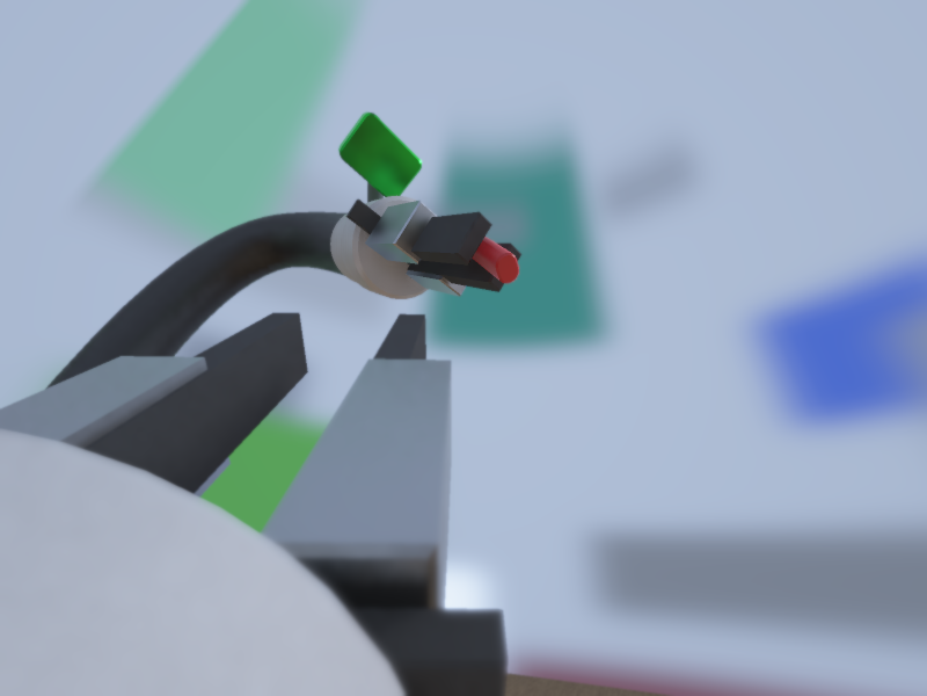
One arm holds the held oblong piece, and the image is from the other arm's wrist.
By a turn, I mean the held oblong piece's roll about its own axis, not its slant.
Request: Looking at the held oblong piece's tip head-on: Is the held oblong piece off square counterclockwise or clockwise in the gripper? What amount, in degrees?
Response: clockwise, 26°
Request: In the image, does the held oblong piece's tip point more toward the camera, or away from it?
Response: toward
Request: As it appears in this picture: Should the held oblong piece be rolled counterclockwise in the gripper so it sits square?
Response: yes
